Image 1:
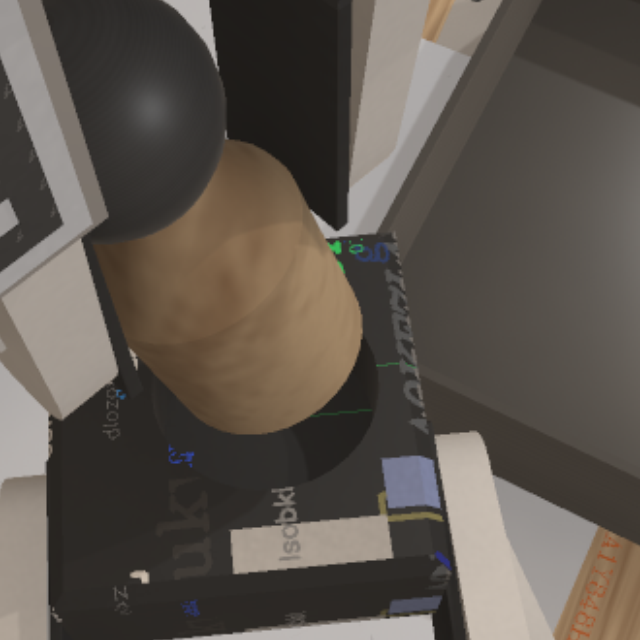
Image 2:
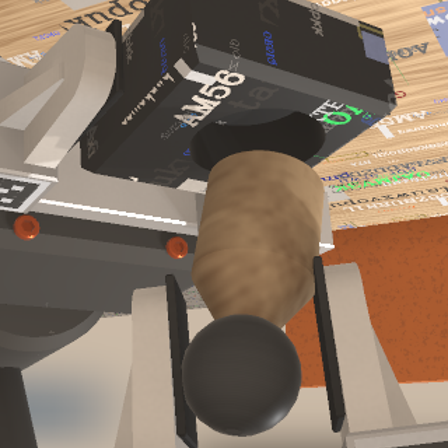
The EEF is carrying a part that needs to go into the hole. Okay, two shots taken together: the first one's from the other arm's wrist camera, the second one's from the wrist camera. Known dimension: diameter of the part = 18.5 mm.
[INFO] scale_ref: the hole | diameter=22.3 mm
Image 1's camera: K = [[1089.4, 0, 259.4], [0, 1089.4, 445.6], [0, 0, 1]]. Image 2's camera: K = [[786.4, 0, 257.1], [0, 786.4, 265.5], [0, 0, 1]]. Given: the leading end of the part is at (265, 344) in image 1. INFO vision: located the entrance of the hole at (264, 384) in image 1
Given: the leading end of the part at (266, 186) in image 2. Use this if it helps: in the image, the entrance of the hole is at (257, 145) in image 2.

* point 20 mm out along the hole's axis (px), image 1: (254, 273)
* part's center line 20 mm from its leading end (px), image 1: (177, 222)
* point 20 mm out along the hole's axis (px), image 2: (272, 260)
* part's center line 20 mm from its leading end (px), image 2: (251, 295)
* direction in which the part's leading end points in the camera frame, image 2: [0.11, -0.85, 0.52]
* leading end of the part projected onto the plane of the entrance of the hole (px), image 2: (260, 144)
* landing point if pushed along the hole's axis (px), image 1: (268, 380)
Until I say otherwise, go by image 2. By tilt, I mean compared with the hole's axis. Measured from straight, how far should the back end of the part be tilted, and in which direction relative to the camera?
12°, away from the camera
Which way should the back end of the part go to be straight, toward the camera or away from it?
Away from the camera, by 12°.
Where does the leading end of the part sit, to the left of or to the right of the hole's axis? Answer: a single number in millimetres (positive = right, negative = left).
+0.5
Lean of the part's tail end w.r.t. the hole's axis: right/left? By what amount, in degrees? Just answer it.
12 degrees left
